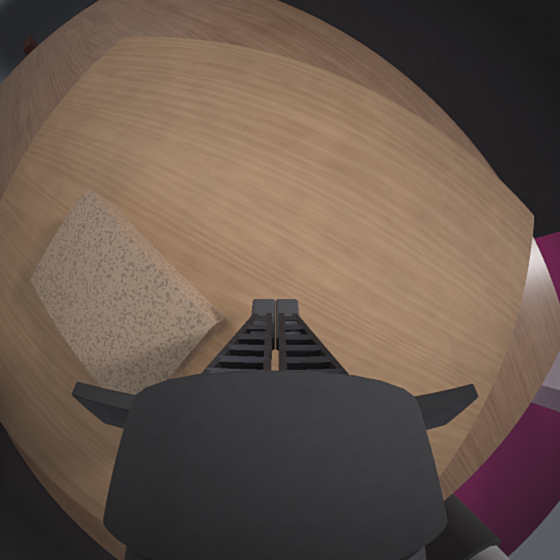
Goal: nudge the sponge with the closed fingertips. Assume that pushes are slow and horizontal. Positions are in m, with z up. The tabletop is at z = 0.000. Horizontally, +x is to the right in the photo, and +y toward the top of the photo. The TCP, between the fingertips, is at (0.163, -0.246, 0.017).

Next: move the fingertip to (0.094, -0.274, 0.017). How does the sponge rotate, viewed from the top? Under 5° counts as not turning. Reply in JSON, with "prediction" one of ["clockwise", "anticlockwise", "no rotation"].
{"prediction": "clockwise"}

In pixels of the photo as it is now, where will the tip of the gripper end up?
(136, 359)

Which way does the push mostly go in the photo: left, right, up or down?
left

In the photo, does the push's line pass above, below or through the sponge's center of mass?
Below it
